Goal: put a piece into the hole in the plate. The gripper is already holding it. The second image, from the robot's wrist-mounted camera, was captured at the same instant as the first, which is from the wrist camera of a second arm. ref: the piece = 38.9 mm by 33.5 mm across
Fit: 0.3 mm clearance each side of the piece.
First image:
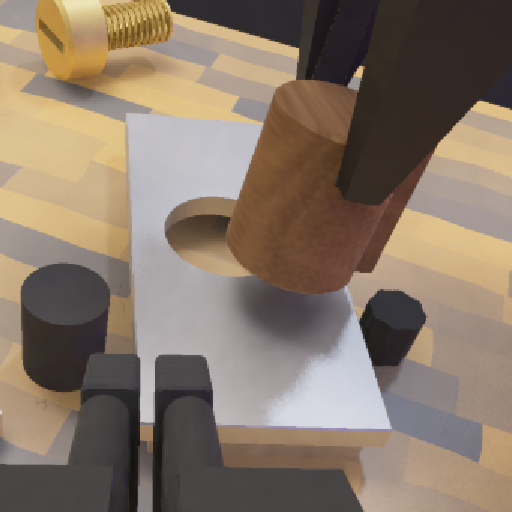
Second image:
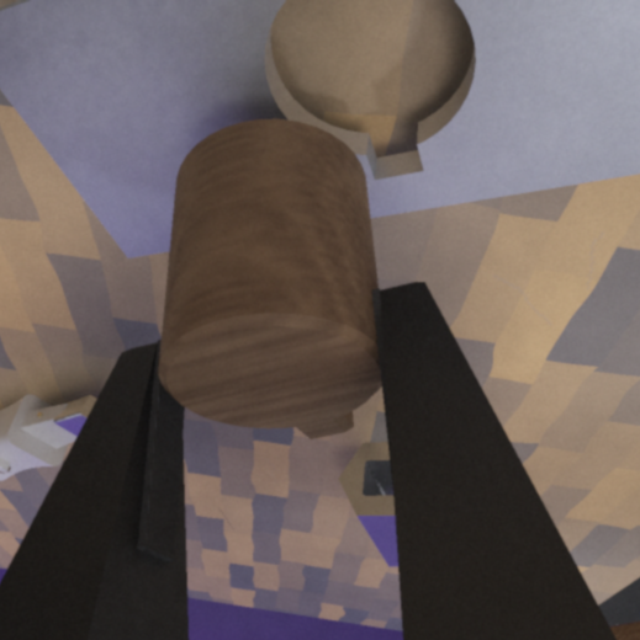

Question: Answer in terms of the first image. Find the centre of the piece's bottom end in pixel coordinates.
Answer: [287, 256]
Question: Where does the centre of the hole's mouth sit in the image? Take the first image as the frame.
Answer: [224, 234]
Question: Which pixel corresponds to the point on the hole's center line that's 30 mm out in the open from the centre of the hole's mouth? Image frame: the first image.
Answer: [246, 140]
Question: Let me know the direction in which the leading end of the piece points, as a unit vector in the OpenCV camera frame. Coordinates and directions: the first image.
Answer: [-0.24, 0.73, 0.64]
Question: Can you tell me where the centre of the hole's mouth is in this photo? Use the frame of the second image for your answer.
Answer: [367, 70]
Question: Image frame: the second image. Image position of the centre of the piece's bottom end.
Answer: [271, 190]
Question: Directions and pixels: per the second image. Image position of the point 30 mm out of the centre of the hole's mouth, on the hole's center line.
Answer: [351, 193]
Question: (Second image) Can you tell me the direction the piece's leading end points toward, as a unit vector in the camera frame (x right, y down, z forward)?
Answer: [-0.03, -0.84, 0.54]
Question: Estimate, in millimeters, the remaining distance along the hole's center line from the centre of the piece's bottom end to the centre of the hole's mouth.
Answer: 10.5 mm
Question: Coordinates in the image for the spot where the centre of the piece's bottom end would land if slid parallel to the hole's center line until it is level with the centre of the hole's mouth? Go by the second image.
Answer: [280, 152]
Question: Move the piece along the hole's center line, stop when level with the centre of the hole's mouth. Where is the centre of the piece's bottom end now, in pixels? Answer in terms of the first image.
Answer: [277, 286]
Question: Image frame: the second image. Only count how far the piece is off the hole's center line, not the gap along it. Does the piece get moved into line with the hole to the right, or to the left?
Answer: right
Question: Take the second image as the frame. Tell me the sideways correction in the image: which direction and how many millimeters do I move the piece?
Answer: Right, 12.2 mm
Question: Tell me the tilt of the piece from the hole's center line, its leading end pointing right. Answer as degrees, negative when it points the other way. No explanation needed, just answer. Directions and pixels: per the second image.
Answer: -10
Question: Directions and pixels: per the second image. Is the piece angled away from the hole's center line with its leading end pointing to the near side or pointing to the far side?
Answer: near side
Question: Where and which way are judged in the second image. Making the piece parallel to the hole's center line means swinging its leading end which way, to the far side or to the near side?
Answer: far side
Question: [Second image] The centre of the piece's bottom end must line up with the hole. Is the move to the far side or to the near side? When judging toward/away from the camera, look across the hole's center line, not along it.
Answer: near side
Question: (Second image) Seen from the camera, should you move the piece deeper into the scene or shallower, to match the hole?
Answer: Shallower
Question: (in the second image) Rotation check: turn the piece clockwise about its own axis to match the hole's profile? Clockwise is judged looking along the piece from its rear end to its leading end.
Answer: yes
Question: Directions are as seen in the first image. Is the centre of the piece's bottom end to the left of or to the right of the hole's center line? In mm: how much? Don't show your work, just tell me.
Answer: right, 17.6 mm
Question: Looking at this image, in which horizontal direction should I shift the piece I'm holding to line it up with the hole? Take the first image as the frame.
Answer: To the left.
